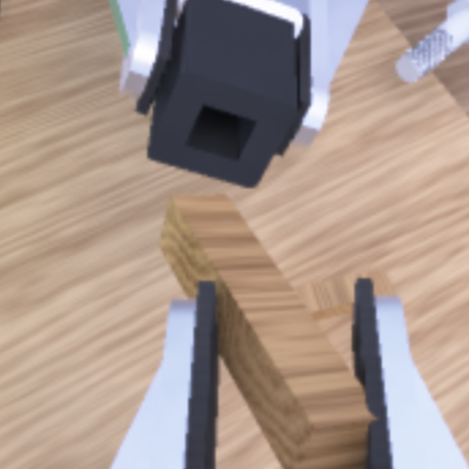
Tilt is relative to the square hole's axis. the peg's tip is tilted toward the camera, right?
no

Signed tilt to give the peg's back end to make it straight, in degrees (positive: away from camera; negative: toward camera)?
+12°

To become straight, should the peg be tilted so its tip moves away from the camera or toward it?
It should be tilted so its tip moves toward the camera.

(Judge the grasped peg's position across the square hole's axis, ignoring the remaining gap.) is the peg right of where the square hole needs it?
no

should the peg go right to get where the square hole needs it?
yes

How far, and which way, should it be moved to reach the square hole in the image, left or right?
3.8 mm right

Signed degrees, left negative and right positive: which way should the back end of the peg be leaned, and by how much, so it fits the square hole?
-23°

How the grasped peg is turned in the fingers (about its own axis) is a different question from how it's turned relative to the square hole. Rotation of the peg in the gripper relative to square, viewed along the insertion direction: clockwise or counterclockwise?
Clockwise

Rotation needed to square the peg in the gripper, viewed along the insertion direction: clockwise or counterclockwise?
Counterclockwise

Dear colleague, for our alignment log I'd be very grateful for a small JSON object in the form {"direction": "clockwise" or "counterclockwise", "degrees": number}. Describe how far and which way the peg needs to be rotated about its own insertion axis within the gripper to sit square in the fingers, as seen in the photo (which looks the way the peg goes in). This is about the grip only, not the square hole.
{"direction": "counterclockwise", "degrees": 17}
